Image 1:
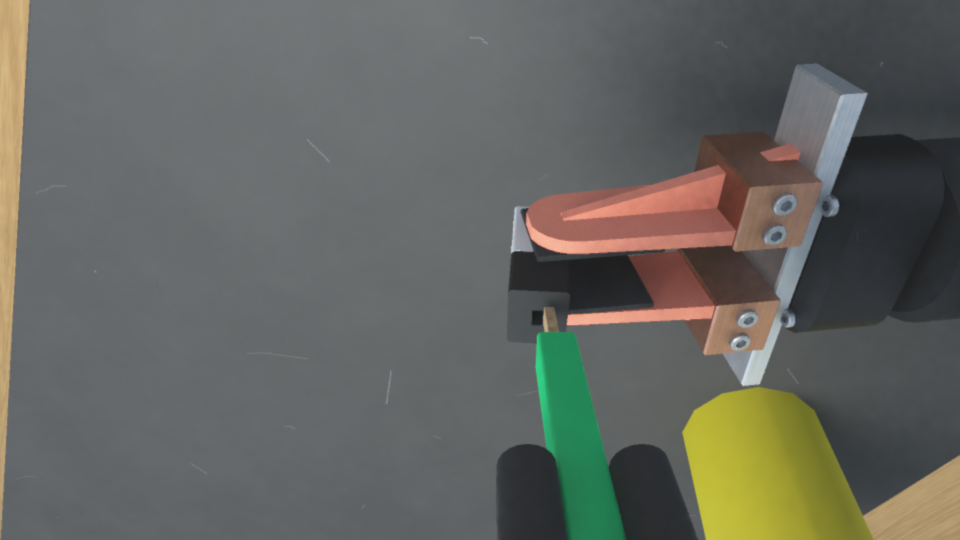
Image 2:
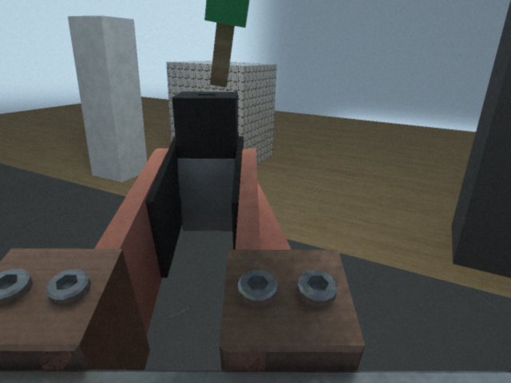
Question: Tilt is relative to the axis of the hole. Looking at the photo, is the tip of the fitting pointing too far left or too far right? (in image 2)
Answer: It's pointing too far left.
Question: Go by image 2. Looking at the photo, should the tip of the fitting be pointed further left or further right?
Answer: It should be pointed further right.
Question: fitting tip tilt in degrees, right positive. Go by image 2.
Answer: -9
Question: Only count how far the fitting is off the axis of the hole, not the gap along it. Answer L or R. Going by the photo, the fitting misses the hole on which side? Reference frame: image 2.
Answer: R
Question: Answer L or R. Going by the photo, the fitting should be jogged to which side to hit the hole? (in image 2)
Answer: L
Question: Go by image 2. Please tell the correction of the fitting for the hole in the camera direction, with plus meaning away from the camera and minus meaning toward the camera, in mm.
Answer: +2.6 mm
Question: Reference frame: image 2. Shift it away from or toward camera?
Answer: Away
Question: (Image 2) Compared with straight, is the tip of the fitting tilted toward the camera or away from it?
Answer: The tip is tilted 6° away from the camera.
